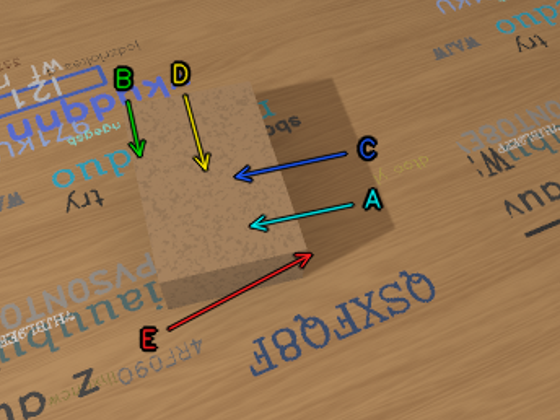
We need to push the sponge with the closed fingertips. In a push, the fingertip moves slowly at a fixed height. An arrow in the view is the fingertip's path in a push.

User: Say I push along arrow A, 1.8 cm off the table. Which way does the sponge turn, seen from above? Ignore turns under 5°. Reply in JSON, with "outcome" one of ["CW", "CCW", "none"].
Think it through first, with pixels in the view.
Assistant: The push goes from (352, 204) to (251, 225).
In the view, it goes mostly left.
The center of mass is at (210, 190).
The push's line passes below the center of mass.
Pushing left, below the center of mass, turns it clockwise.
Answer: {"outcome": "CW"}
